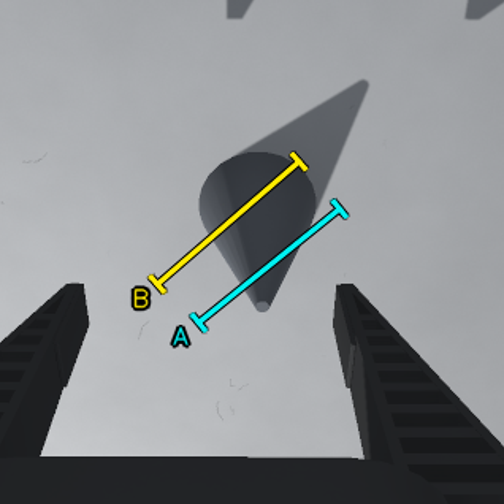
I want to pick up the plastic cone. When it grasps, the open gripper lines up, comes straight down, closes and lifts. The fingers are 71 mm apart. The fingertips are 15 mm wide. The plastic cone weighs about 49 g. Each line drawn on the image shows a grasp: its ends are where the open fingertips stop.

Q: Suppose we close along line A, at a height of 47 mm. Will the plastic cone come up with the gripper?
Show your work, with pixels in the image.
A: Open fingertips: (198, 322) and (339, 208)
Way in: clear.
The fingers overlap it by 25 mm from their tips.
Width at the pads: 20 mm
Once gripped, the pads press on it about 20° from head-on.
Weight: about 49 g
Center of mass: (258, 228), 2 mm horizontally from the middle of where it's gripped
The pads can hold that.
Answer: Yes
